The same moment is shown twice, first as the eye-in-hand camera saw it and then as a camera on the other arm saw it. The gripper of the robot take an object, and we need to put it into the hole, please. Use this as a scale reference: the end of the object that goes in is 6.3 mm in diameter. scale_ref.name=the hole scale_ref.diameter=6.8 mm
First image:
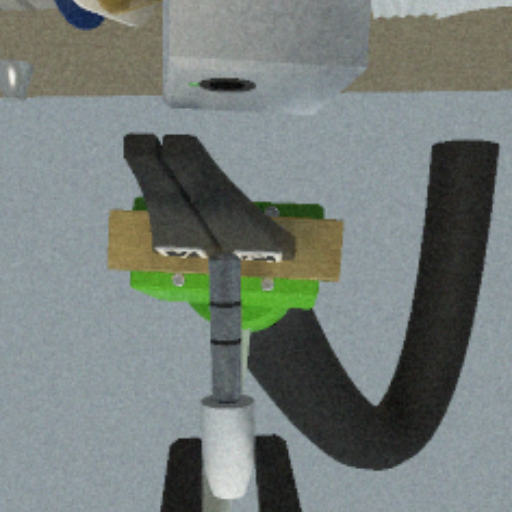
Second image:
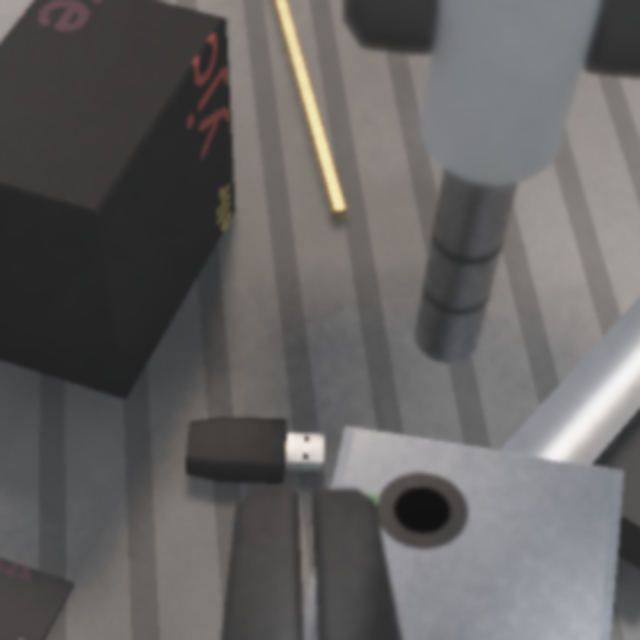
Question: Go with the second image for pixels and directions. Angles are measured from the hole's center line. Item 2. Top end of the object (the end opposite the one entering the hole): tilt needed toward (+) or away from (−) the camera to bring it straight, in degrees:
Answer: -5.9°
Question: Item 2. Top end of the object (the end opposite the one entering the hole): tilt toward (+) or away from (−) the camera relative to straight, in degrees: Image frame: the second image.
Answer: 5.9°
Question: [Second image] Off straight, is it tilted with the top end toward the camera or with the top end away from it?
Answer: Top toward
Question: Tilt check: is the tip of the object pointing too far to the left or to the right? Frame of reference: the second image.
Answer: left
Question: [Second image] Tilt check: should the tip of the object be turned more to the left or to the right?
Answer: right
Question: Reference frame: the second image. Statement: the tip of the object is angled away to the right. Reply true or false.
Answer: false
